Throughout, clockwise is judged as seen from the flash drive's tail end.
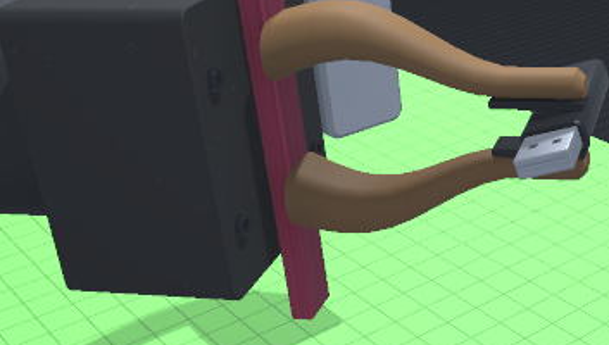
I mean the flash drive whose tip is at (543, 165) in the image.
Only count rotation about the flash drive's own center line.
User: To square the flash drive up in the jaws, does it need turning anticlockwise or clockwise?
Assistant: Anticlockwise
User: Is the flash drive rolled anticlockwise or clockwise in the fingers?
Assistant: Clockwise
